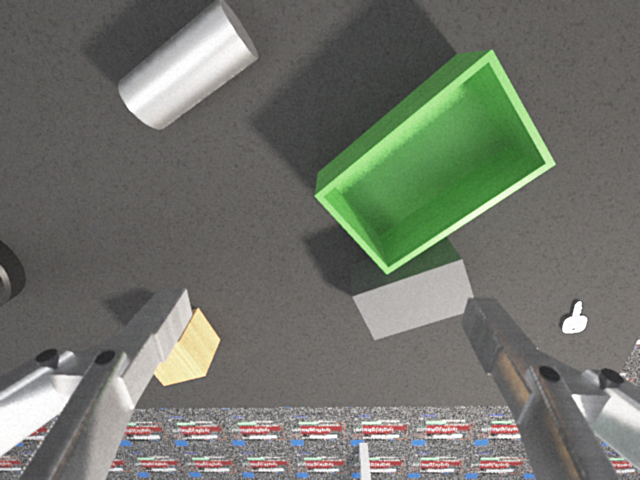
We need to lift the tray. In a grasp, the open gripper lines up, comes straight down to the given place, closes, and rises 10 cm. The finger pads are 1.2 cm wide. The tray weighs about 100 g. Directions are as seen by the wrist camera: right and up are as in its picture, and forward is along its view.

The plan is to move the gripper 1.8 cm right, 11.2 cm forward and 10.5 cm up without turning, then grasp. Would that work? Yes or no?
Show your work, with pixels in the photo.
Open fingertips: (279, 123) and (418, 125)
Their height above the table: 2.0 cm
Way in: clear.
The fingers overlap it by 3.4 cm from their tips.
Width at the pads: 1.4 cm
Once gripped, the pads press on it head-on.
Weight: about 100 g
Center of mass: (418, 166), 3.9 cm horizontally from the middle of where it's gripped
The pads can hold that.
Answer: Yes

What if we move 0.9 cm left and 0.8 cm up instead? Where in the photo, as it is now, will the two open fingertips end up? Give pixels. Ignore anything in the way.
(164, 279) and (438, 287)

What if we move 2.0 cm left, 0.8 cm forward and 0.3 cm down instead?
(146, 304) and (402, 313)

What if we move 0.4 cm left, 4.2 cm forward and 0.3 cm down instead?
(216, 291) and (416, 297)

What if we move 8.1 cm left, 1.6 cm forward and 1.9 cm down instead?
(8, 340) and (244, 348)
